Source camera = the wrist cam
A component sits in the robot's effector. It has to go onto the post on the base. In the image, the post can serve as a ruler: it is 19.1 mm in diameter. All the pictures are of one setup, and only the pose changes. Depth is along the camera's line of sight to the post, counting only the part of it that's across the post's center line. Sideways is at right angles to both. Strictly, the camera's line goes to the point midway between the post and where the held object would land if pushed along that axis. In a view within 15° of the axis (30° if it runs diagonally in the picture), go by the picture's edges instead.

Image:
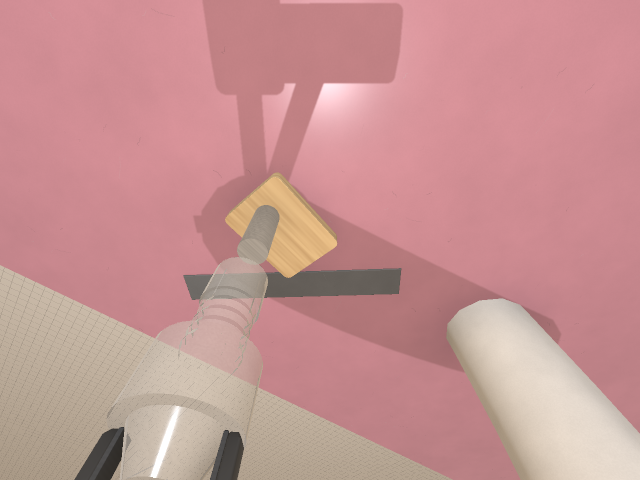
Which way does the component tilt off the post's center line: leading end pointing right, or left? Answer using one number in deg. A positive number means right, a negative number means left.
0

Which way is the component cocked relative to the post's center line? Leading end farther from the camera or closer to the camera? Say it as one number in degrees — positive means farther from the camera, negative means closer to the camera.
0

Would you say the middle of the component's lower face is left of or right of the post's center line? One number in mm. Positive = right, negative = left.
0

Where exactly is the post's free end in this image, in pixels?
(252, 252)

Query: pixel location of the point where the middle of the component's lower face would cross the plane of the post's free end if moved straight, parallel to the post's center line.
(252, 252)

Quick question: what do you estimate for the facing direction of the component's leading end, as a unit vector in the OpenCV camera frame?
[0.02, -0.50, 0.86]

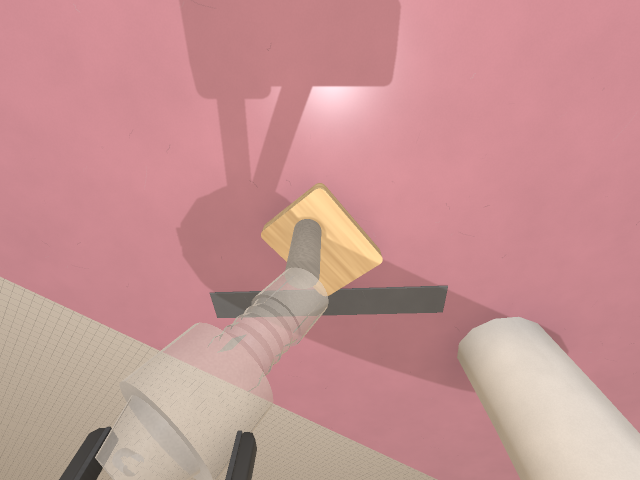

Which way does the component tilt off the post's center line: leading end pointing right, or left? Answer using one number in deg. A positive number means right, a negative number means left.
29

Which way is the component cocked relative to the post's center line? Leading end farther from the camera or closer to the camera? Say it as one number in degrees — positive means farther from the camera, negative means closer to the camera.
-4

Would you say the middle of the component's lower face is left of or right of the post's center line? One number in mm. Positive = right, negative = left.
2

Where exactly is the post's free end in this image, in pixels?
(302, 275)

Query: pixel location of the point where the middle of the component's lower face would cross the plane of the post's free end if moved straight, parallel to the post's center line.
(306, 275)

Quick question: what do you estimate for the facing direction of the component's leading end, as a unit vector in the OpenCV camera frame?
[0.51, -0.44, 0.74]

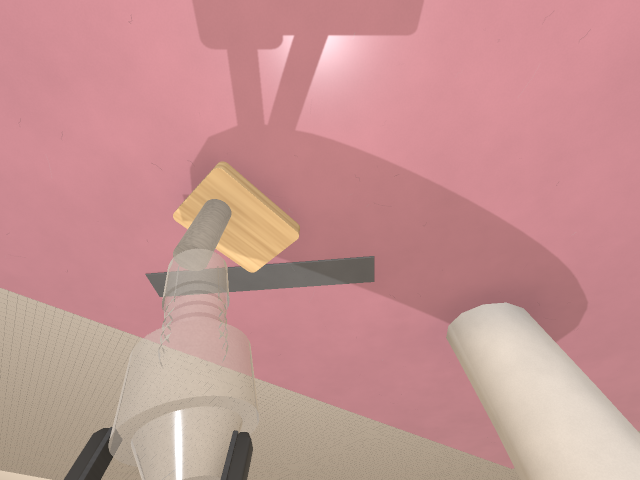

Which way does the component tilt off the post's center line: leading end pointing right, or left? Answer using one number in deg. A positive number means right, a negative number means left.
-14

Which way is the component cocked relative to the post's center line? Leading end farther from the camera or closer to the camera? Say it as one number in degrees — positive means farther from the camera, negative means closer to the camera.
10

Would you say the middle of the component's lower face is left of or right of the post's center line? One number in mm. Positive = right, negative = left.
6

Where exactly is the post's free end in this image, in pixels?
(190, 258)

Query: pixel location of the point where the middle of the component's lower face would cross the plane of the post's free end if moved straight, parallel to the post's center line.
(206, 254)

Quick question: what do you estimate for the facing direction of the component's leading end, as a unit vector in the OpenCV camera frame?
[-0.28, -0.57, 0.77]

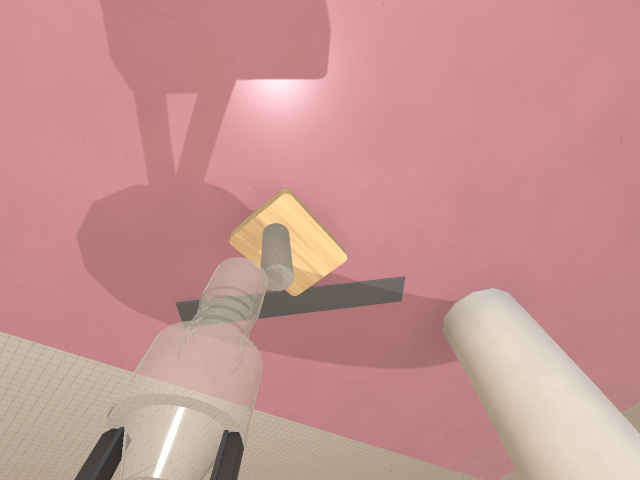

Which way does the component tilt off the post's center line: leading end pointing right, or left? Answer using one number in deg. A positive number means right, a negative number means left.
9

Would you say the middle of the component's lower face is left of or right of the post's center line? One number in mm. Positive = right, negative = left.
-19

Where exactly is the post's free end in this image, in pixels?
(277, 278)

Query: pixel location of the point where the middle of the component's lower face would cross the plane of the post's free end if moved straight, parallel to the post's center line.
(242, 272)

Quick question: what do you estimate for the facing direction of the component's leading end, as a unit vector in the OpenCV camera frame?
[0.02, -0.50, 0.86]

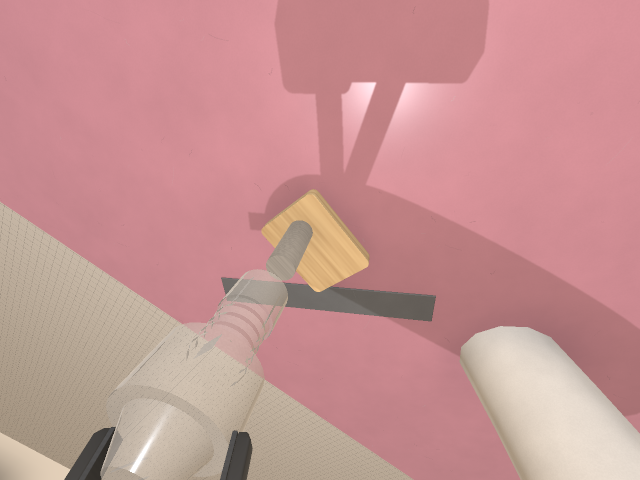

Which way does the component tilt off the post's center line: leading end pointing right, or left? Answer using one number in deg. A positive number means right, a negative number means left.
3

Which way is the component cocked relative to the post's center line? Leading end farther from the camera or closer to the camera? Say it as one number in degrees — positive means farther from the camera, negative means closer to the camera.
4

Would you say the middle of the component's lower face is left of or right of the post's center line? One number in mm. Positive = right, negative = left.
-2

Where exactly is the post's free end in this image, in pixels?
(280, 268)

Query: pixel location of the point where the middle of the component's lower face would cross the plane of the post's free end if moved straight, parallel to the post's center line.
(279, 263)

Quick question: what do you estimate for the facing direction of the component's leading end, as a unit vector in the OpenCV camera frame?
[0.21, -0.41, 0.89]

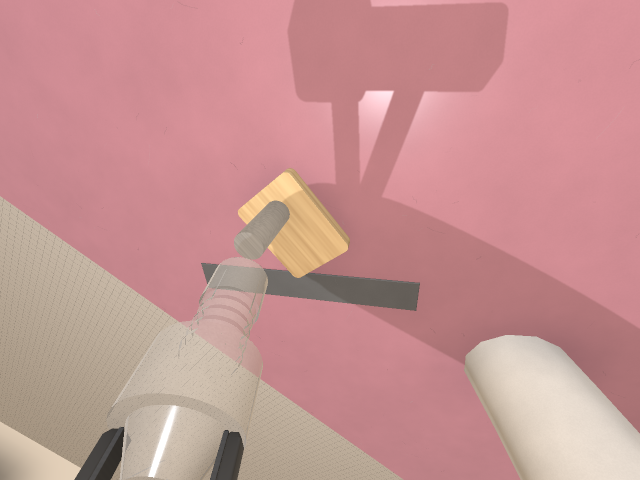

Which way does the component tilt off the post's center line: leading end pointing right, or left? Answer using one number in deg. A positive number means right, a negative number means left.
-10

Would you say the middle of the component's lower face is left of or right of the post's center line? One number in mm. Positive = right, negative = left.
8

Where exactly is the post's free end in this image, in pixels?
(248, 246)

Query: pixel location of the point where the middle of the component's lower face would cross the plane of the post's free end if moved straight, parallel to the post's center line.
(259, 255)

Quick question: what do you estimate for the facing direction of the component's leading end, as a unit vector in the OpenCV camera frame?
[0.02, -0.50, 0.86]

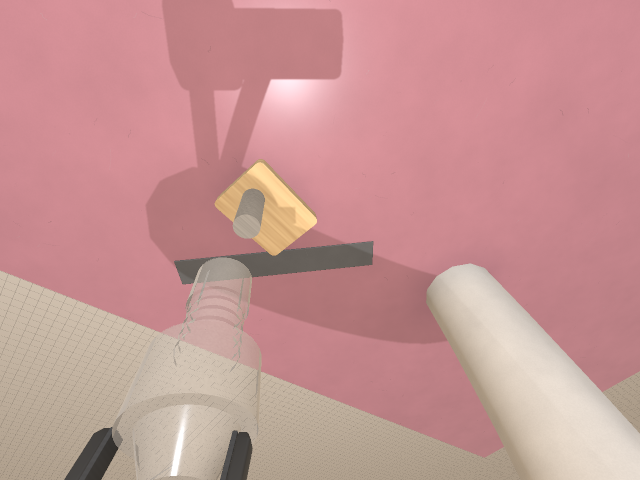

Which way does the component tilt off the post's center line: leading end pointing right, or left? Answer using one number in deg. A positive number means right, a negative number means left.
-2

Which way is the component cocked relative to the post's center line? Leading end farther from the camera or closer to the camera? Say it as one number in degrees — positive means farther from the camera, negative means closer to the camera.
1

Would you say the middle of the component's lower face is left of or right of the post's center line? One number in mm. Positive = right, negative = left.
-4

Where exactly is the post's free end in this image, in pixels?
(246, 226)

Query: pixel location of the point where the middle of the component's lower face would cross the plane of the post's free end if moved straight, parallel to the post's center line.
(239, 228)

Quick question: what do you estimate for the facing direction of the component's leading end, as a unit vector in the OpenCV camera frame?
[-0.13, -0.50, 0.86]

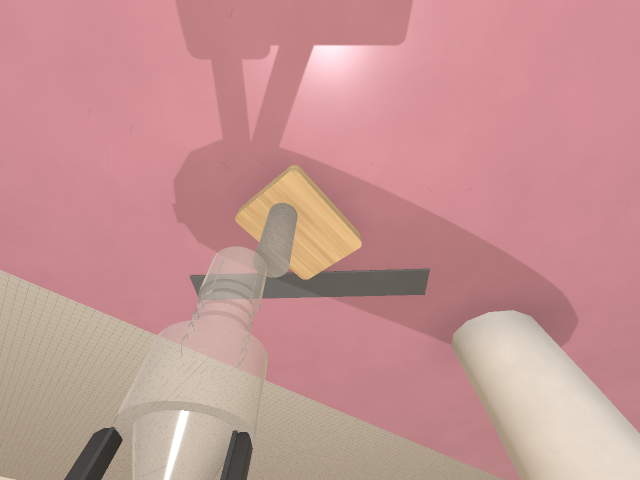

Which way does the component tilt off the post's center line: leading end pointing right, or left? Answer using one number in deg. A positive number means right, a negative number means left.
-2

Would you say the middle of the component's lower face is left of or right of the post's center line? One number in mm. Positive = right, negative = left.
-15

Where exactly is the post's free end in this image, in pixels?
(271, 264)

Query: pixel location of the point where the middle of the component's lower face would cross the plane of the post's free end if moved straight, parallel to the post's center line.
(241, 264)

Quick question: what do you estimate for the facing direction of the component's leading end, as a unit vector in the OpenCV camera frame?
[-0.01, -0.58, 0.81]
